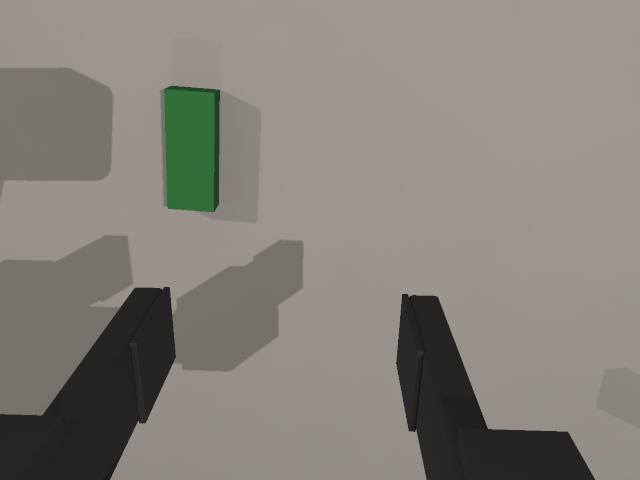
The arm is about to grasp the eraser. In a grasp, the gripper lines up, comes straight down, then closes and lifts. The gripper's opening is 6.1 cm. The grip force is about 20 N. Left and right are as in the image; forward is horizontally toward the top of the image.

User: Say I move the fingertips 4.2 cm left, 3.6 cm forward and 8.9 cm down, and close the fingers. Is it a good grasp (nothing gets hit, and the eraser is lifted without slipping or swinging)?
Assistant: No.

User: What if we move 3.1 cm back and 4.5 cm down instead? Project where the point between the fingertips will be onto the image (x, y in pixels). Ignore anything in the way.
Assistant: (297, 336)

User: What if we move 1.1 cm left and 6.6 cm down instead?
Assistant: (269, 236)

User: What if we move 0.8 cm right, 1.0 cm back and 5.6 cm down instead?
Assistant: (319, 272)

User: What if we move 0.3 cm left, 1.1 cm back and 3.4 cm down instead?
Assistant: (286, 300)
